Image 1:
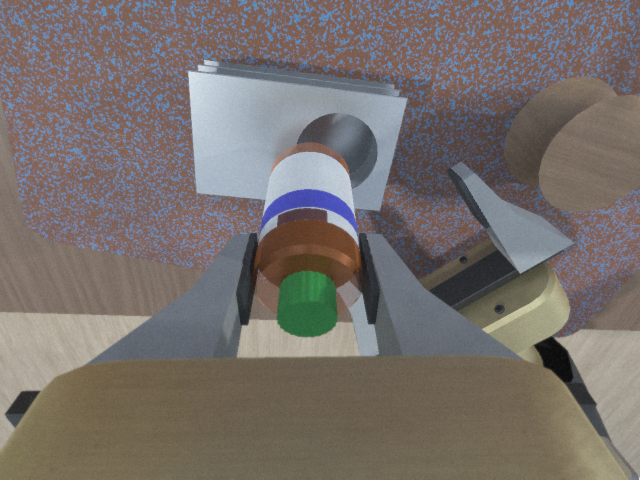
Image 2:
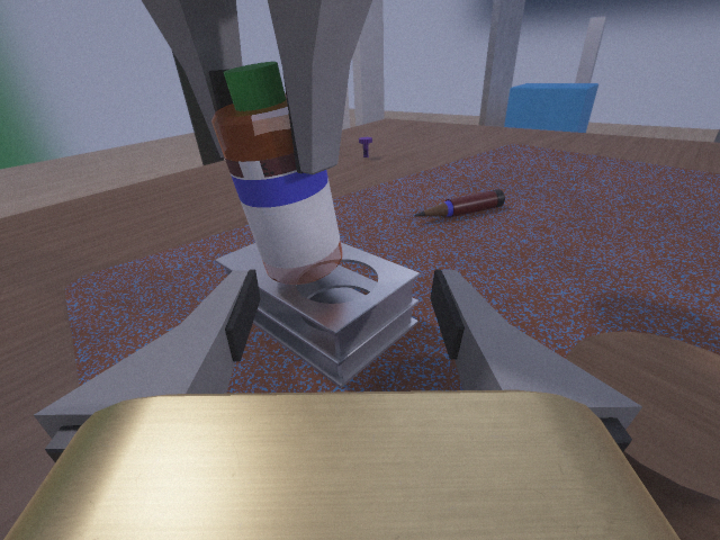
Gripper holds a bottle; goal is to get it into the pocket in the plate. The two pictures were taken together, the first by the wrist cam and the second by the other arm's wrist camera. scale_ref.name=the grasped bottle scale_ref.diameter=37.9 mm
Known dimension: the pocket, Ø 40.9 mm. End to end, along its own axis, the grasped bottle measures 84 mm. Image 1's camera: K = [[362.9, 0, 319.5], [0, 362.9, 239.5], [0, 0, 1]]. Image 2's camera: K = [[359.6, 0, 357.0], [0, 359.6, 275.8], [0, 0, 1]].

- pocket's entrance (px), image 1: (336, 155)
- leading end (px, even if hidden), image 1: (310, 176)
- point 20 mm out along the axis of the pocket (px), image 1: (339, 171)
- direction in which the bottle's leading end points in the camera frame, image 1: [-0.01, -0.66, 0.75]
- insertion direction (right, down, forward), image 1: [-0.03, -0.56, 0.83]
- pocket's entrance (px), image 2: (337, 279)
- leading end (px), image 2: (305, 262)
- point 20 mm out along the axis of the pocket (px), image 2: (333, 243)
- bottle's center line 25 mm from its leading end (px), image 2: (292, 217)
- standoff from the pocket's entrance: 9.1 mm
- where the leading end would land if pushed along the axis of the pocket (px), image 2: (307, 278)
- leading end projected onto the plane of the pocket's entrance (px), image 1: (310, 169)

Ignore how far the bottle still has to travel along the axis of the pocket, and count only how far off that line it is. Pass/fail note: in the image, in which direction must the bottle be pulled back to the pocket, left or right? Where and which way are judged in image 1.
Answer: Right

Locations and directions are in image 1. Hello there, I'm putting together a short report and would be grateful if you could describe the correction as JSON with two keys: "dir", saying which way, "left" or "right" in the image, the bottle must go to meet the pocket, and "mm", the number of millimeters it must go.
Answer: {"dir": "right", "mm": 13.8}

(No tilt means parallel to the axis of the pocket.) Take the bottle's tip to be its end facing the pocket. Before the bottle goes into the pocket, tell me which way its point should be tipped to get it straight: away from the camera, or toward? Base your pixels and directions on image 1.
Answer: Away

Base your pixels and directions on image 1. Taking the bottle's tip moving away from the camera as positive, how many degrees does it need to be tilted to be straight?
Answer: 7°

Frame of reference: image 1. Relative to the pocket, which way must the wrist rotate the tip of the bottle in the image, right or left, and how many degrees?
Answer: Left, 2 degrees

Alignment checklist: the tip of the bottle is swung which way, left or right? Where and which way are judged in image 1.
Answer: right

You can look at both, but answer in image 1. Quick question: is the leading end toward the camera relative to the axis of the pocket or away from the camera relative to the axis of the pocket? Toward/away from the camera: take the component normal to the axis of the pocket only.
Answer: away

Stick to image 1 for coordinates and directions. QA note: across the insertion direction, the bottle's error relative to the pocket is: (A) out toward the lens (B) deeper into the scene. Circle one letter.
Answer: B

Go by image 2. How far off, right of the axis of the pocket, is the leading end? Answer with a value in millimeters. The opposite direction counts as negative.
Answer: -14.6

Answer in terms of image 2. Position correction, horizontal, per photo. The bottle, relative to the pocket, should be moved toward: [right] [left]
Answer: Right

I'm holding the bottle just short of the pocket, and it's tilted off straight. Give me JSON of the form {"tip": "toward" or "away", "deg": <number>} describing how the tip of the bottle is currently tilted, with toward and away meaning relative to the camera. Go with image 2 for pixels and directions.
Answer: {"tip": "away", "deg": 5}
